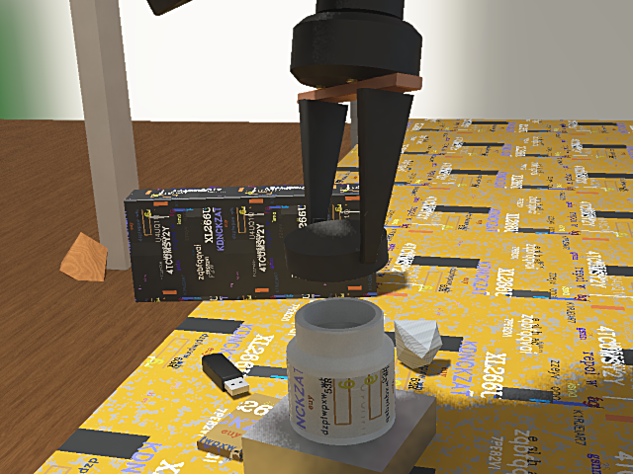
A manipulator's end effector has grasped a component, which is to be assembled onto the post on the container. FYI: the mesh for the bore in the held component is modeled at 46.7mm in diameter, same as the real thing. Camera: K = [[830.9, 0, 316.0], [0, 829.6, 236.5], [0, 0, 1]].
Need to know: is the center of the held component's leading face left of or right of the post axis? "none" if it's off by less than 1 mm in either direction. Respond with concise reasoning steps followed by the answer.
Bottom at (337, 262), post at (339, 313)
Gap along the axis ≈ 28.0 mm
Pushed straight on, it lands at (339, 313)
Its miss has a component of 0.3 px right
Scale that way ≈ 1.95 px/mm
Offset = 0.3 / 1.95 = 0.2 mm
Answer: none
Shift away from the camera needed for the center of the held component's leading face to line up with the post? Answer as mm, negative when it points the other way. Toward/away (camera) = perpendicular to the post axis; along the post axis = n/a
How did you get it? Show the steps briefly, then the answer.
Bottom at (337, 262), post at (339, 313)
Gap along the axis ≈ 28.0 mm
Pushed straight on, it lands at (339, 313)
Its miss has a component of 0.3 px away from the camera
Scale that way ≈ 0.78 px/mm
Offset = 0.3 / 0.78 = 0.4 mm
Answer: -0.4
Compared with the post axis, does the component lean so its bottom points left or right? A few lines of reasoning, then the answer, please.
Bottom at (337, 262)
10 mm back along its center line: (335, 243)
If it were straight, that would be at (337, 243)
The difference has a component of 1.2 px left
At about 2.01 px/mm, that's 1.2 / 2.01 = 0.6 mm
Its top leans asin(0.6 / 10) = 3° that way, so its bottom points right
Answer: Right
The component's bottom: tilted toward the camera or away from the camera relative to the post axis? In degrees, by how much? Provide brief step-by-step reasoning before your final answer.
If it were straight, the component would be seen about 70° from end-on
It's seen about 68° from end-on
Its top leans 70 - 68 = 2° toward the camera, so its bottom points away from the camera
Answer: 2 degrees away
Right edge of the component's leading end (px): (388, 257)
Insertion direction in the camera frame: [0.04, 0.95, 0.31]
